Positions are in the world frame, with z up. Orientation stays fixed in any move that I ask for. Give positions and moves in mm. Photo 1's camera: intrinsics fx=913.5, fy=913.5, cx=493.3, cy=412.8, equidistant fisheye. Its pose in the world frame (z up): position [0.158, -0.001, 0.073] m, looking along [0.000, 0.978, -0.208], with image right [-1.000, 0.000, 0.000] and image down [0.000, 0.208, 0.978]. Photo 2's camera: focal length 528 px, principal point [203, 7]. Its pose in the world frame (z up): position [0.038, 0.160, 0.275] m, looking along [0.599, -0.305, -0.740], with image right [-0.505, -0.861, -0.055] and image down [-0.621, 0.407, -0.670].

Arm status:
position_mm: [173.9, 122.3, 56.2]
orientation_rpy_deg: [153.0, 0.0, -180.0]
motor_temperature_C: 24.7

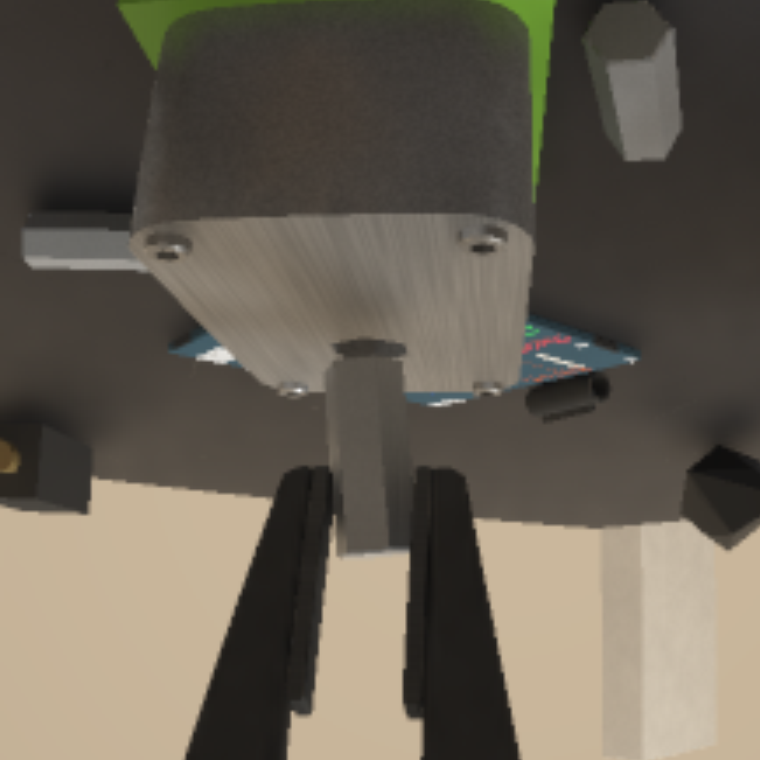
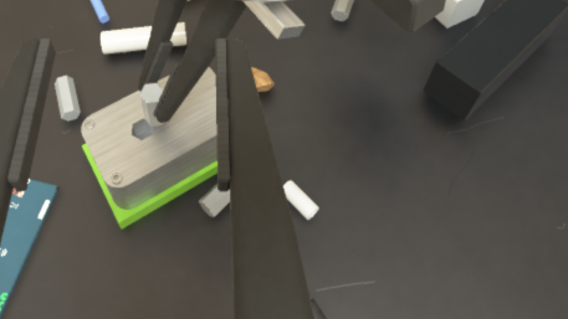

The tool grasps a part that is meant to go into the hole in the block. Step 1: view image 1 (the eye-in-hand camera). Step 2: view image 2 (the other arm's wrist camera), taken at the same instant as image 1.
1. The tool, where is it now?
[173.9, 122.3, 56.2]
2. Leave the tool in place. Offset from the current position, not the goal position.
[0.0, 0.0, 0.0]
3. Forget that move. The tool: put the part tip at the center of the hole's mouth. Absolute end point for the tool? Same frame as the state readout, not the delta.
[174.1, 130.6, 51.6]
